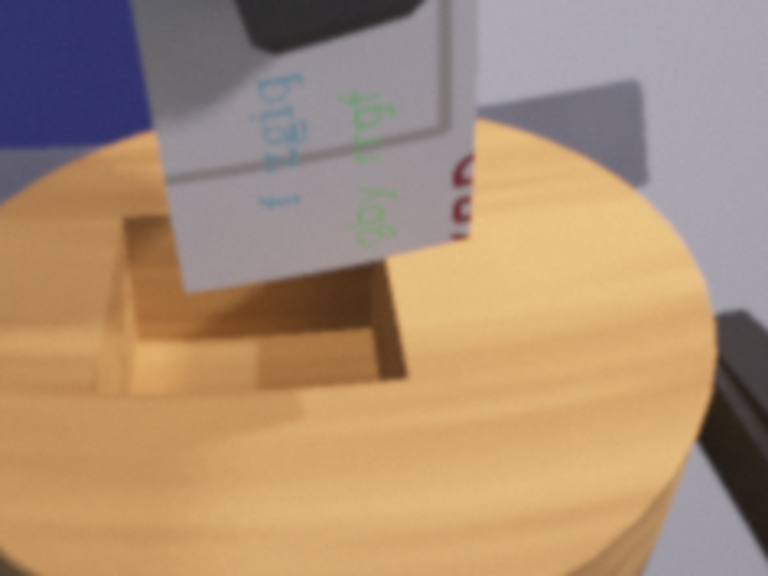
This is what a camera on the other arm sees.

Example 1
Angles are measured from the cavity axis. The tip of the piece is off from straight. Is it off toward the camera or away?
away

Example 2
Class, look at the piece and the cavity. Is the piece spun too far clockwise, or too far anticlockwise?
anticlockwise

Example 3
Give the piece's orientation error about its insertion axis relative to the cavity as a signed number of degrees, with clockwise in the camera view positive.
-6.2°

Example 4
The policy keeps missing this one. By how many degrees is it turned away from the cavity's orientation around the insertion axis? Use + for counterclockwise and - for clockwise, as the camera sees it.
6.2°

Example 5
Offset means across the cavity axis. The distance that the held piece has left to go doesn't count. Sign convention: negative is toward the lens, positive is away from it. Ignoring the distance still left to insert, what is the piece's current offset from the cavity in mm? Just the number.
-4.3

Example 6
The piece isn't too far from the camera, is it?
No, it isn't.

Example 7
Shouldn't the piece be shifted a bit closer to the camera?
No

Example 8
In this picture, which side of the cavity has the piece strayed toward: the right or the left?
It has strayed toward the right.

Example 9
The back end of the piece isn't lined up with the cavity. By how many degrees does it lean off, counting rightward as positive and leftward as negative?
-2.6°

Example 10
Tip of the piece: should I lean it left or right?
Left.

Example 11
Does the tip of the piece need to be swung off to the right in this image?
No.
